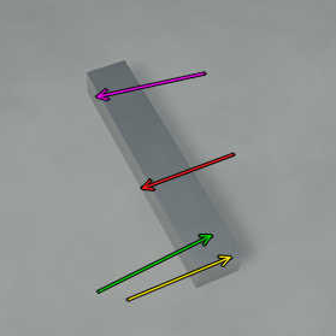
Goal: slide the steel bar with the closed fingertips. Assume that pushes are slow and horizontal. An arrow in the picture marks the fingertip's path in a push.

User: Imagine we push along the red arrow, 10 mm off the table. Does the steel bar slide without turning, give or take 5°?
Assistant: No.
